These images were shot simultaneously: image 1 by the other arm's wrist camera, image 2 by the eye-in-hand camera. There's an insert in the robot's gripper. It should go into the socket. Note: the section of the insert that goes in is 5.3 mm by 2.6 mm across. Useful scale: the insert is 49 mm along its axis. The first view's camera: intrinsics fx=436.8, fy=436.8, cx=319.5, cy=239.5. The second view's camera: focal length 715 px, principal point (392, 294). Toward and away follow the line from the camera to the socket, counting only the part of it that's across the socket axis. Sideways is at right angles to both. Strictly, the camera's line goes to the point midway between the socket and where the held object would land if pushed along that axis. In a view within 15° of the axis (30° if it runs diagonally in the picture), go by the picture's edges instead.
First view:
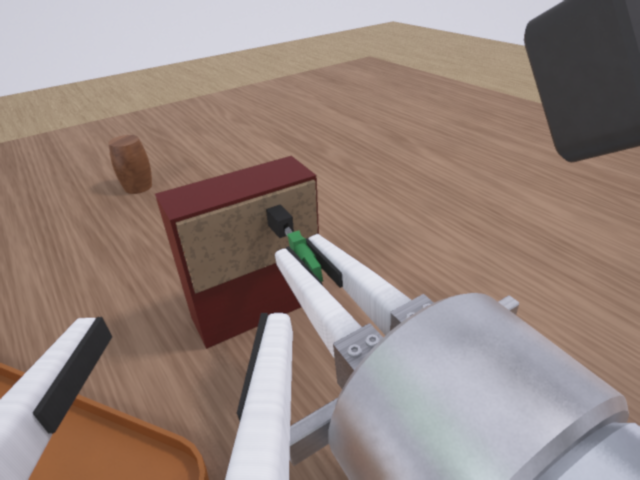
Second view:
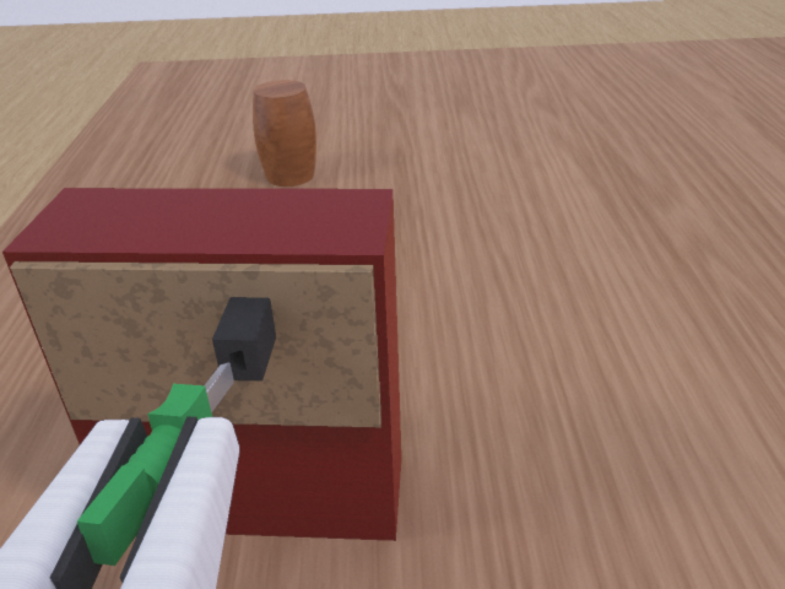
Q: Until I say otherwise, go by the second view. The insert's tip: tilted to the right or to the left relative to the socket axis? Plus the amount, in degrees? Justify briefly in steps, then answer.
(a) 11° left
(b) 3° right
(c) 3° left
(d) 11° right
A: Tip at (226, 372)
30 mm back along its center line: (157, 464)
If it were straight, that would be at (185, 480)
The difference has a component of 32.4 px to the left
At about 5.6 px/mm, that's 32.4 / 5.6 = 5.8 mm
Its rear end leans asin(5.8 / 30) = 11° that way, so its tip points to the right
Answer: d
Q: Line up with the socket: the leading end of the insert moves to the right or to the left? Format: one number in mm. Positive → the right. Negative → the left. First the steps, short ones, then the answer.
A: Tip at (226, 372), socket at (237, 360)
Gap along the axis ≈ 4.2 mm
Pushed straight in, it lands at (231, 359)
Its miss has a component of 6.0 px to the left
Scale that way ≈ 4.57 px/mm
Offset = 6.0 / 4.57 = 1.3 mm
Answer: 1.3
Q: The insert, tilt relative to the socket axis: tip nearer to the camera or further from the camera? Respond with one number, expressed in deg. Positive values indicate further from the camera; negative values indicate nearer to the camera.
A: 3
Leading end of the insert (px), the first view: (287, 231)
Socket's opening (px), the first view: (286, 227)
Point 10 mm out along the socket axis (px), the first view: (294, 236)
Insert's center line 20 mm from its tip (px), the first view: (298, 247)
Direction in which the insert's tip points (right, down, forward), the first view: [-0.36, -0.44, 0.82]
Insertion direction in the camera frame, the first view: [-0.51, -0.50, 0.70]
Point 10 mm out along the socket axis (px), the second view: (226, 391)
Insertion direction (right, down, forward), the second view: [0.06, -0.57, 0.82]
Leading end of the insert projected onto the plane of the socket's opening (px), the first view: (284, 227)
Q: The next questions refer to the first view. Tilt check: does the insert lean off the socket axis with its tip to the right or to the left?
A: Right
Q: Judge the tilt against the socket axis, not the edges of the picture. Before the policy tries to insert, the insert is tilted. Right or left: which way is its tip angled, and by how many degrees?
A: Right, 4 degrees
